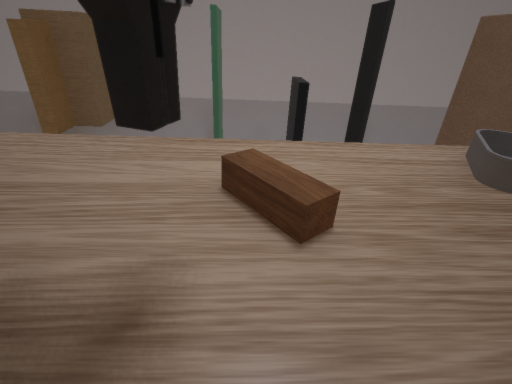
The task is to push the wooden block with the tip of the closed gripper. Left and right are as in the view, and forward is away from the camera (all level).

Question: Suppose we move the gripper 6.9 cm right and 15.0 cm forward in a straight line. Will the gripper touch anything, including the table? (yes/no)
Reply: no
